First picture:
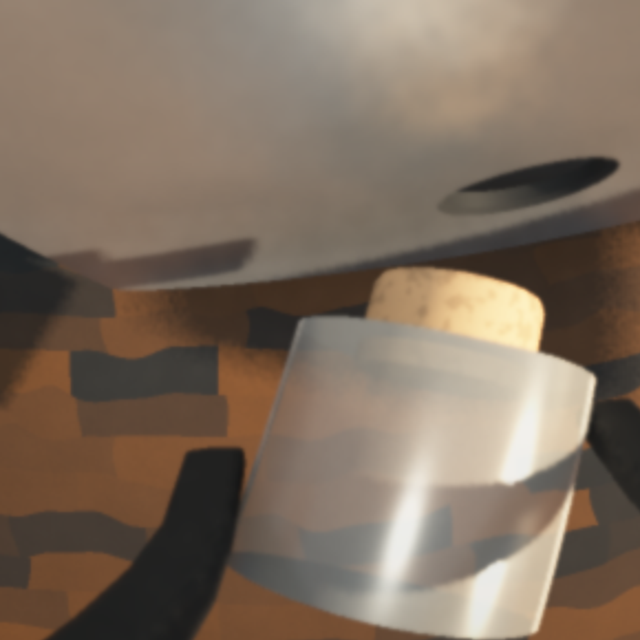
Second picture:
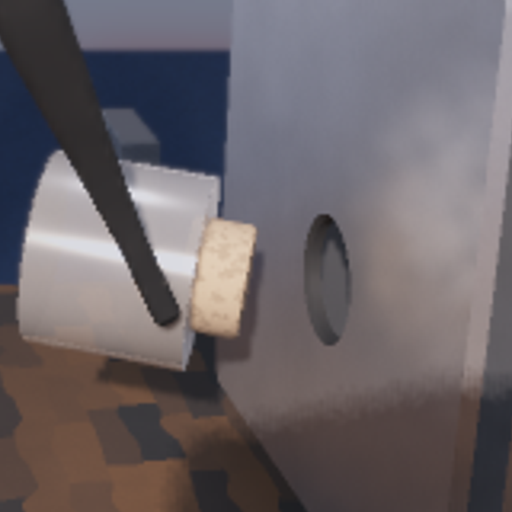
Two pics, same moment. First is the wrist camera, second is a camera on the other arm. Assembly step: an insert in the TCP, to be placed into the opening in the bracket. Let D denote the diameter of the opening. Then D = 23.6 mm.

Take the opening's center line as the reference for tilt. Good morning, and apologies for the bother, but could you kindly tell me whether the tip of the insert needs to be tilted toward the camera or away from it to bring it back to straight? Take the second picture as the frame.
Away
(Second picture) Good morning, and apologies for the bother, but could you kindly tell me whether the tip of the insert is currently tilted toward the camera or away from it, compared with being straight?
Toward
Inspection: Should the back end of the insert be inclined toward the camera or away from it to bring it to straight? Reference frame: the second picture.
The back end should be inclined 19.2° toward the camera.
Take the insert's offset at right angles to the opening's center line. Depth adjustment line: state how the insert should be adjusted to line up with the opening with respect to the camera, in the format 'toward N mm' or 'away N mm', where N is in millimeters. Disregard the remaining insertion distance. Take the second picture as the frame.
toward 11.9 mm
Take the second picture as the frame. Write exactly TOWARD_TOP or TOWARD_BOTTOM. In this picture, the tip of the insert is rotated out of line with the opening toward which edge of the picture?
TOWARD_BOTTOM
